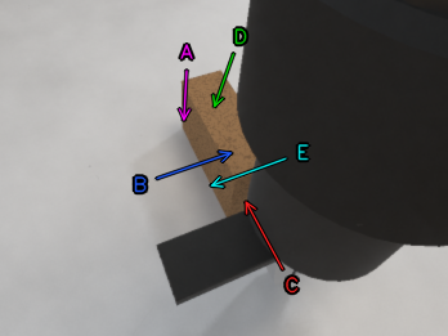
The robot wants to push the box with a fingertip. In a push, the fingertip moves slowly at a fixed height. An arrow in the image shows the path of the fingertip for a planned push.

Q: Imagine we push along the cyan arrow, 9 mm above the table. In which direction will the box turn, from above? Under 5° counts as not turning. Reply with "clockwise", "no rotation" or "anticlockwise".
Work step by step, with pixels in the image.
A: The push goes from [285, 158] to [211, 185].
In the image, it goes mostly left.
The center of mass is at [224, 142]. Projected to the push's height, it's at [222, 155].
The push's line passes below the center of mass.
Pushing left, below the center of mass, turns it clockwise.
Answer: clockwise
